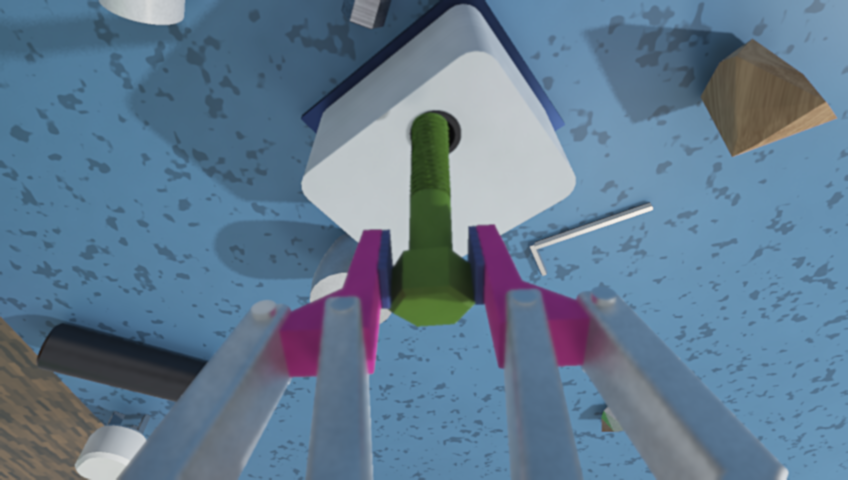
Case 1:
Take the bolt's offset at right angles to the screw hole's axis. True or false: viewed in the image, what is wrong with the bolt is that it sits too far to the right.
False
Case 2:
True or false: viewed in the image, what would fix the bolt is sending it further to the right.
True
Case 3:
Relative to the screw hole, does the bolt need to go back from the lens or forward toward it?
Back from the lens, 10 mm.
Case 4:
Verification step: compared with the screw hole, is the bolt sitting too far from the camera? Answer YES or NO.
NO
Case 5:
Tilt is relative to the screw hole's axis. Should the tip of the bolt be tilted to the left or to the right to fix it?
The tip should be tilted to the left.
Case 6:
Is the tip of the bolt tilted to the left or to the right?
The tip is tilted to the right.
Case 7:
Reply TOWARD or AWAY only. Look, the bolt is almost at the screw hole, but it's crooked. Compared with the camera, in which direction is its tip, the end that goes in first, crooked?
TOWARD
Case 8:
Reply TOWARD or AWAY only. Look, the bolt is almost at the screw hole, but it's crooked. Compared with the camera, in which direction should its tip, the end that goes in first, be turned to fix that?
AWAY
